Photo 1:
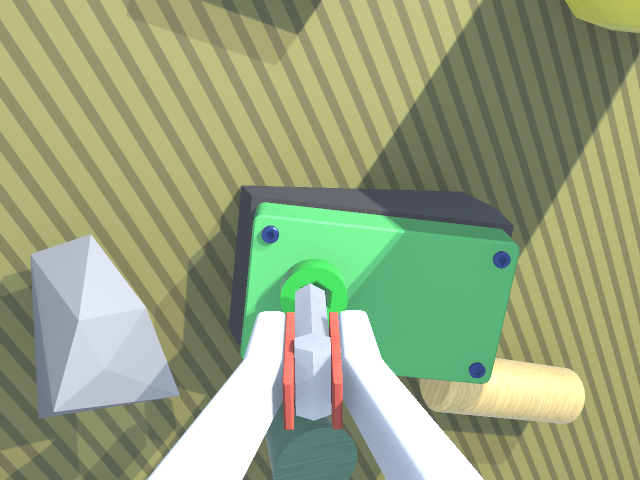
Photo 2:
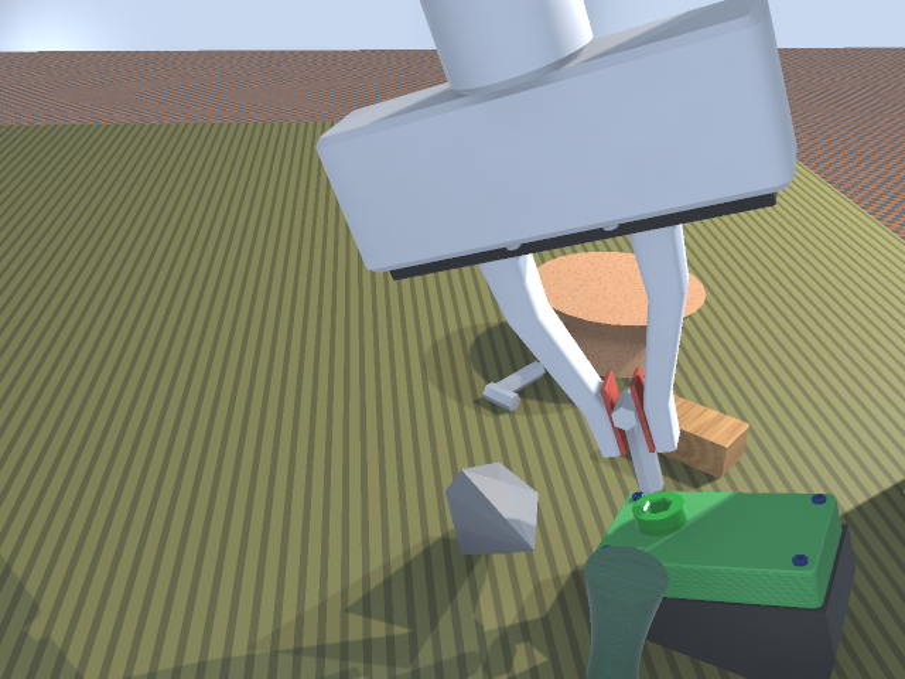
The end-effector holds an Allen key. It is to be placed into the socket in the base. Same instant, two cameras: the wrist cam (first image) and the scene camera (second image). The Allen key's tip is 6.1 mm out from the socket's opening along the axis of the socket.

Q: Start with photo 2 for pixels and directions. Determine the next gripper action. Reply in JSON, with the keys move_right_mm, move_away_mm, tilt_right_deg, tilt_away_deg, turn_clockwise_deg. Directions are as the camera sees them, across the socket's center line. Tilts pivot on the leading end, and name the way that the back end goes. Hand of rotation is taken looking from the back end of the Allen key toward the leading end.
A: {"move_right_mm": 0.4, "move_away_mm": -3.1, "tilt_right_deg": 0, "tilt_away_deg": 0, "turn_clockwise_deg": 8}
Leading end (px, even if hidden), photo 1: [310, 298]
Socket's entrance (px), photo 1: [314, 298]
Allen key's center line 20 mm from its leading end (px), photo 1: [311, 328]
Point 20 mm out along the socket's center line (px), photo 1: [315, 328]
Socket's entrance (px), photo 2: [657, 505]
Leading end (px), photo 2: [652, 488]
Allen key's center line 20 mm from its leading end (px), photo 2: [641, 443]
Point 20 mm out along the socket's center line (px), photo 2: [646, 460]
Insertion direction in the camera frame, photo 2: [0.28, 0.90, 0.32]
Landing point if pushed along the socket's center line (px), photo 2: [655, 501]
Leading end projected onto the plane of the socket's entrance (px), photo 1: [309, 290]
